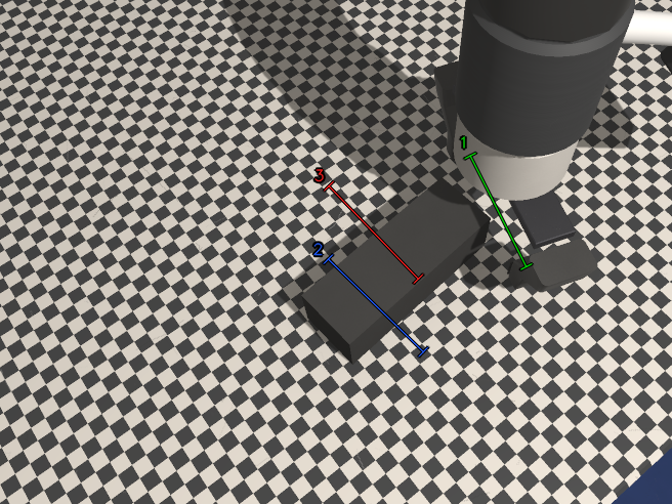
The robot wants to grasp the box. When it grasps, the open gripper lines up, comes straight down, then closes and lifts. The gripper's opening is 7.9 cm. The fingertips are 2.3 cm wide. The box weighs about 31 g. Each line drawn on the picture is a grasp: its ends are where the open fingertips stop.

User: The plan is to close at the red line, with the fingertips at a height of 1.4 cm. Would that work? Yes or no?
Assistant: No
